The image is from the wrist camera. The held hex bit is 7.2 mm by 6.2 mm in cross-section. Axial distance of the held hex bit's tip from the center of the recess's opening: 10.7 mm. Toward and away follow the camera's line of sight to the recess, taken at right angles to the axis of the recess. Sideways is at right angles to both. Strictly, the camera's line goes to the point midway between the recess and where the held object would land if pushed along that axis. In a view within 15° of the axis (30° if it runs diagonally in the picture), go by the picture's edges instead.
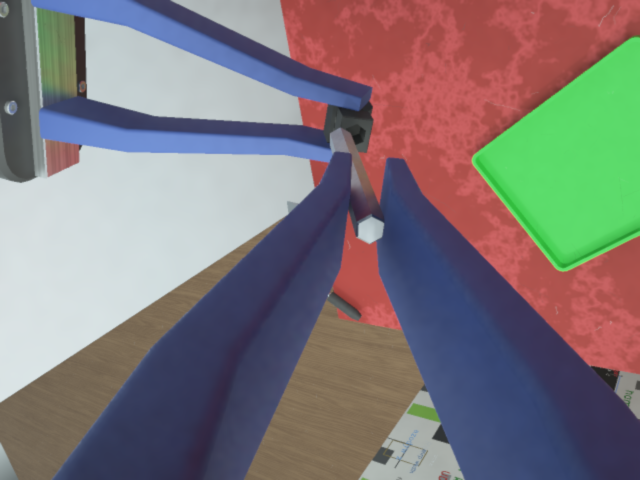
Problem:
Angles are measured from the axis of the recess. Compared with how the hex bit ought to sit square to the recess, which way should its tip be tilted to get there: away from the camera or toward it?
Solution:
Toward it
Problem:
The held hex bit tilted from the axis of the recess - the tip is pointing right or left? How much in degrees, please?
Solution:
Right, 1°
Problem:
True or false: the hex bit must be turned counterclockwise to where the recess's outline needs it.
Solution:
False
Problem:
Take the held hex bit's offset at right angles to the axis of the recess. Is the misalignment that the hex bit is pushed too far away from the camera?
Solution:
No
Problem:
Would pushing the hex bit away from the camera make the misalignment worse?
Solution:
No
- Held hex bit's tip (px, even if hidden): (339, 138)
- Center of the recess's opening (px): (355, 135)
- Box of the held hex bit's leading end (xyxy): [331, 129, 348, 147]
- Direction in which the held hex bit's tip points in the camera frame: [-0.06, -0.46, 0.88]
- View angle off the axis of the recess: 21°
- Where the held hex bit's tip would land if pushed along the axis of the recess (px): (335, 127)
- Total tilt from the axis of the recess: 3°
